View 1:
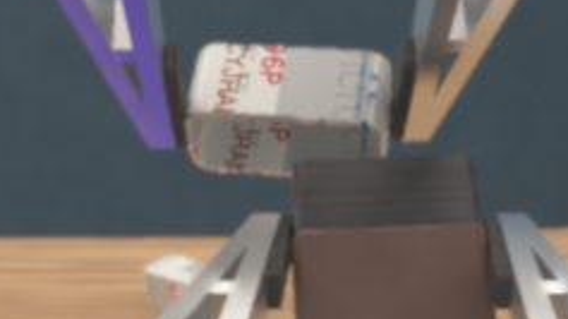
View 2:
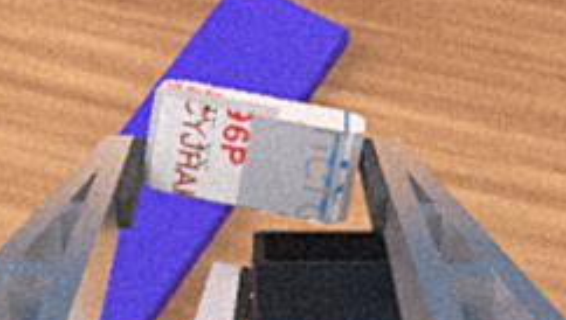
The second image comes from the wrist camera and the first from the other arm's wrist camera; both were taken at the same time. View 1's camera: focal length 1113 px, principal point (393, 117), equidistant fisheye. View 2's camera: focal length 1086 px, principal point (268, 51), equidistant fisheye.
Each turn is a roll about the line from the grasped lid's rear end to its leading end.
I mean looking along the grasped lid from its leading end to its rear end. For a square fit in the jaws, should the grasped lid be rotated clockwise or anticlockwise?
clockwise
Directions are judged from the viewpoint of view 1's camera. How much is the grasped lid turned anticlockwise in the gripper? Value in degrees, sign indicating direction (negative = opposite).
5
